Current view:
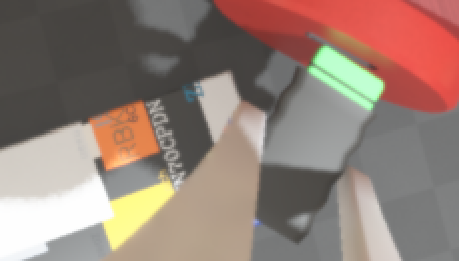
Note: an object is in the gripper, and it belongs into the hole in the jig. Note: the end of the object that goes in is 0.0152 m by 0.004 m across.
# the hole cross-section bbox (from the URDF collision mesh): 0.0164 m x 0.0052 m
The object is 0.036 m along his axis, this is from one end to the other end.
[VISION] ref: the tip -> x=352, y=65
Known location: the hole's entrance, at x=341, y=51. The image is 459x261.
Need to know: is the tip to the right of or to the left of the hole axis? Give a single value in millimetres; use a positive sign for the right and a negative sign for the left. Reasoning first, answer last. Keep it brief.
Tip at x=352, y=65, hole at x=341, y=51
Gap along the axis ≈ 1.8 mm
Pushed straight in, it lands at x=356, y=57
Its miss has a component of 16.0 px to the right
Scale that way ≈ 4.96 px/mm
Offset = 16.0 / 4.96 = 3.2 mm
So: 3.2
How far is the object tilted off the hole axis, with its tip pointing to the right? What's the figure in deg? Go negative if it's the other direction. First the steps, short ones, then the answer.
Tip at x=352, y=65
30 mm back along its center line: x=275, y=194
If it were straight, that would be at x=286, y=201
The difference has a component of 13.0 px to the left
At about 5.09 px/mm, that's 13.0 / 5.09 = 2.6 mm
Its back end leans asin(2.6 / 30) = 5° that way, so its tip points to the right
So: 5
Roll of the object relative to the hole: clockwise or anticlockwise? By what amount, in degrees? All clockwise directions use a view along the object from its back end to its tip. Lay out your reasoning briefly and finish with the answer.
Across its tip, its midline runs from x=322, y=46 to x=381, y=84
Matched to the hole, that would run from x=321, y=46 to x=382, y=84
So it's rolled about 1° clockwise
So: clockwise, 1 deg
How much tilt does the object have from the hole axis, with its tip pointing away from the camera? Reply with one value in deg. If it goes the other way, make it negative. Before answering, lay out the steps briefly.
If it were straight, the object would be seen about 80° from end-on
It's seen about 80° from end-on
Its back end leans 80 - 80 = 0°
So: 0
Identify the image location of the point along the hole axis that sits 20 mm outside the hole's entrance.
x=298, y=140
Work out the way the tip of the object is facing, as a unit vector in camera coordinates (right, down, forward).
[0.51, -0.85, 0.11]
